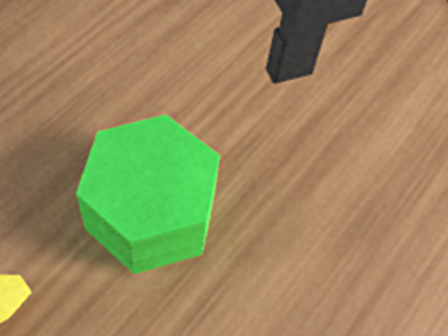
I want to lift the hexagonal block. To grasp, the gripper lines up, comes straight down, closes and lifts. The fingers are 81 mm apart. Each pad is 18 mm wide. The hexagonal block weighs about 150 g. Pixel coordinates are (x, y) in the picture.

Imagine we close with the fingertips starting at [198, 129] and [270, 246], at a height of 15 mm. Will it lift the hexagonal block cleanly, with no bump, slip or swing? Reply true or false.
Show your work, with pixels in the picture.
Way in: clear.
The fingers overlap it by 28 mm from their tips.
They only catch its edge, so the first finger pushes it aside.
Answer: false
